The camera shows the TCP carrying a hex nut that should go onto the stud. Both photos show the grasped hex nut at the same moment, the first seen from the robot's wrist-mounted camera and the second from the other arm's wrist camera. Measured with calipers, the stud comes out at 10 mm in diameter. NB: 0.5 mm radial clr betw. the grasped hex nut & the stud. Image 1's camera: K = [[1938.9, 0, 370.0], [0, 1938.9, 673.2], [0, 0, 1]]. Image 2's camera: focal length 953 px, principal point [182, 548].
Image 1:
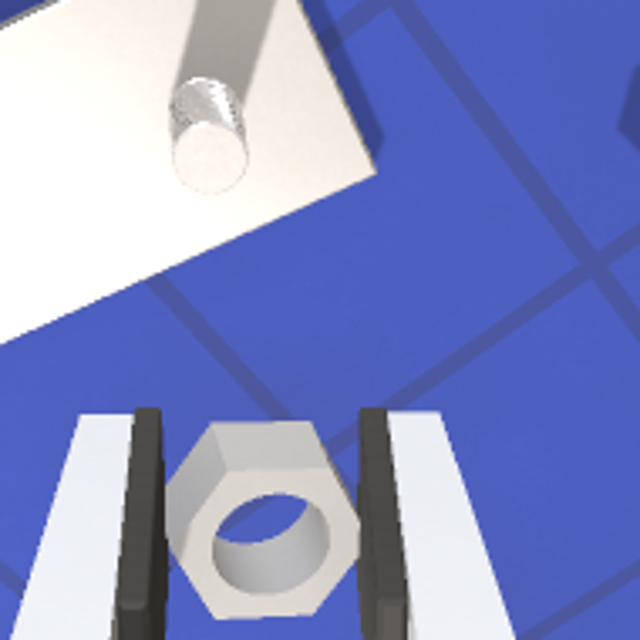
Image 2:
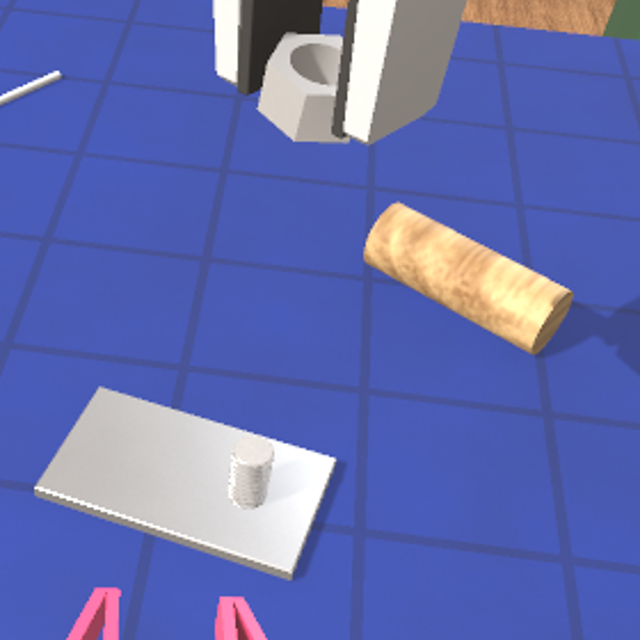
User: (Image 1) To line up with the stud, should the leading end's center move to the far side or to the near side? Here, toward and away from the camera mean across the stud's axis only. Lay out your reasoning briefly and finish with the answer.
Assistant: Image 1: leading end at [253, 494], stud at [210, 159]
Image 2: leading end at [310, 112], stud at [253, 449]
Let g be the gap along the axis, d the offset away from image 1's camera, and s the offset to the right in image 1
s ≈ 0.5 mm
In image 1 it looks 30.6 mm out along the axis: 0.39 g + 0.92 d = 30.6
In image 2 it looks 56.6 mm out along the axis: 0.69 g - 0.61 d - 0.38 s = 56.6
Solving: g = 81.3 mm, d = -1.2 mm
So: Far side
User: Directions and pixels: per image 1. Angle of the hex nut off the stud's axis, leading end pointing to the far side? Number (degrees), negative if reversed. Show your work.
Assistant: If it were straight, the hex nut would be seen about 33° from end-on
It's seen about 35° from end-on
Its back end leans 35 - 33 = 2° to the far side, so its leading end points to the near side
So: -2
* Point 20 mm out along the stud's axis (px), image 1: [217, 226]
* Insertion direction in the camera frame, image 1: [-0.11, -0.61, 0.79]
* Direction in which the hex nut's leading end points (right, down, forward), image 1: [-0.24, -0.61, 0.76]
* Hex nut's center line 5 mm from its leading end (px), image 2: [318, 84]
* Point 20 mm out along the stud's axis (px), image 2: [263, 386]
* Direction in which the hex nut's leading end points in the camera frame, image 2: [-0.13, 0.51, 0.85]
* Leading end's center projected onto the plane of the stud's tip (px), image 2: [258, 448]
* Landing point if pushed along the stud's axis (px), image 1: [213, 150]
